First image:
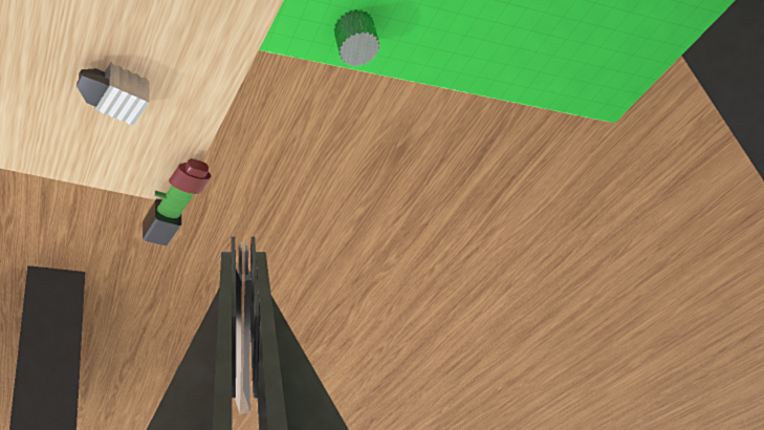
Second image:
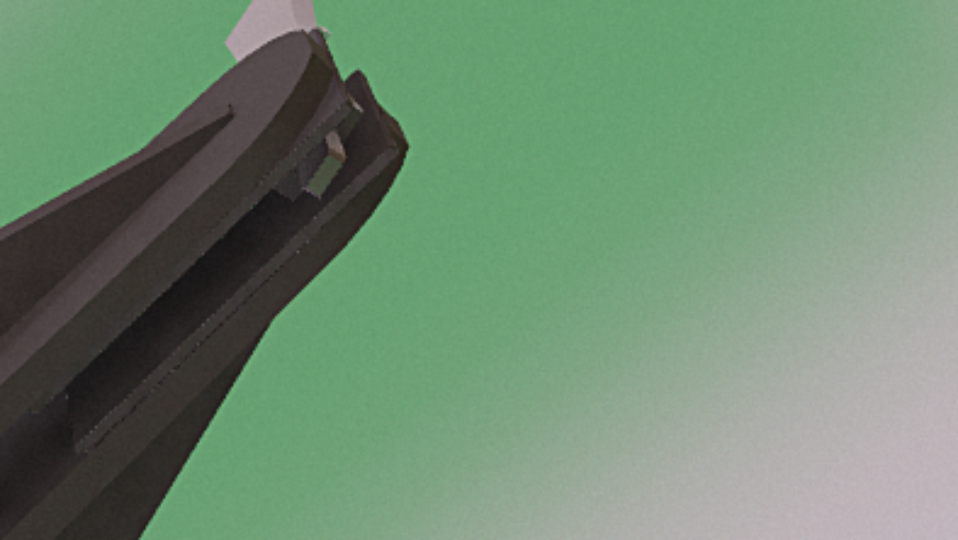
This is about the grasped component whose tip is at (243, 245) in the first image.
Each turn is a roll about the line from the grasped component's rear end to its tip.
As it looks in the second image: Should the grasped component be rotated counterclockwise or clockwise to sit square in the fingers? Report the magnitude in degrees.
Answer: clockwise, 12.1°

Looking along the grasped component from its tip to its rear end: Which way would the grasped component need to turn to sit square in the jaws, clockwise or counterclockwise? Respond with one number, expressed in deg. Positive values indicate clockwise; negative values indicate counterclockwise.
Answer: +12.1
